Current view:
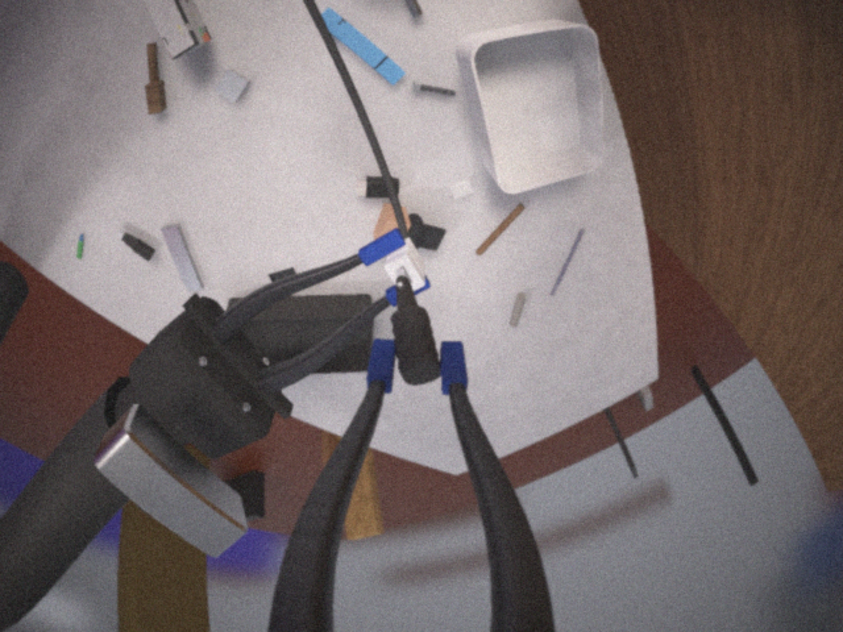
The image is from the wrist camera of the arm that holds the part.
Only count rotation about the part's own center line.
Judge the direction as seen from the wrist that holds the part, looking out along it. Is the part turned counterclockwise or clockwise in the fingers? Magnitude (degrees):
16° counterclockwise
